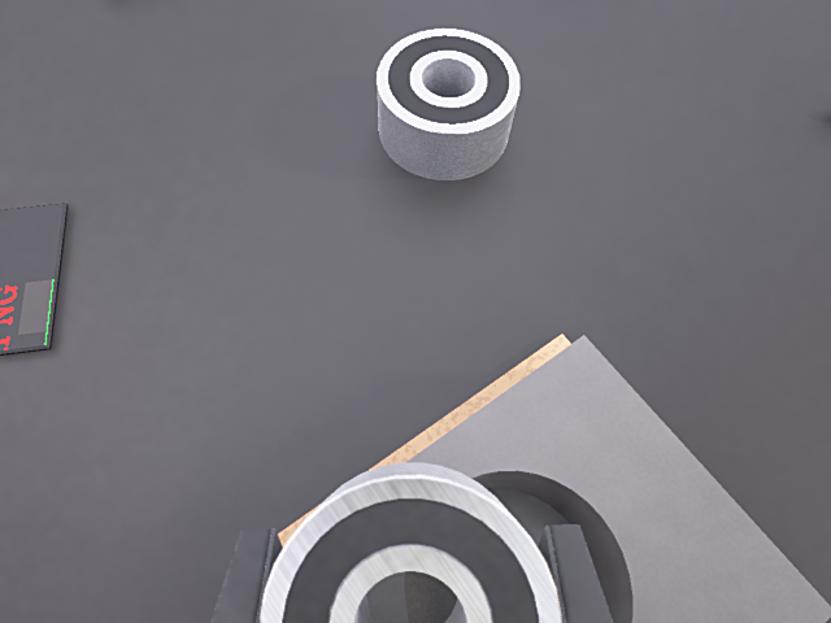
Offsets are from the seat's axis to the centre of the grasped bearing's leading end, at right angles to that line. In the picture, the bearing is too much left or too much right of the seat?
Too much left
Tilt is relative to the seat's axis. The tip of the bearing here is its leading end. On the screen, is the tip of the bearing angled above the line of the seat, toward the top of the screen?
Yes
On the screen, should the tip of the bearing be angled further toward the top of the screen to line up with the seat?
No
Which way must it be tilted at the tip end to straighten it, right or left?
left
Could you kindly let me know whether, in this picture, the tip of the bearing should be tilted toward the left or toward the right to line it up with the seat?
The tip should be tilted toward the left.
